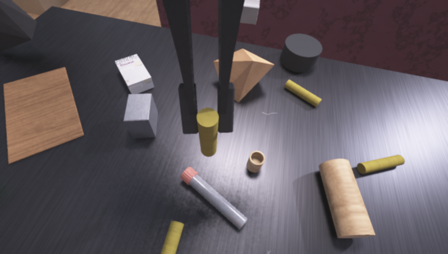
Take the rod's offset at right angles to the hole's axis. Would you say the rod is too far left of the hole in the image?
Yes
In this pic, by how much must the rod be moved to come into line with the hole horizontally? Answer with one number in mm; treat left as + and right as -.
-35.2 mm
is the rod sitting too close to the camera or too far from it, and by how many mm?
too close to the camera, 24.8 mm
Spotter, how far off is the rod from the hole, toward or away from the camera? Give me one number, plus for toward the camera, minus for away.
+24.8 mm
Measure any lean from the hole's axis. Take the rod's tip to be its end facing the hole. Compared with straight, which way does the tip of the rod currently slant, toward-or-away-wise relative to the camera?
Away from the camera
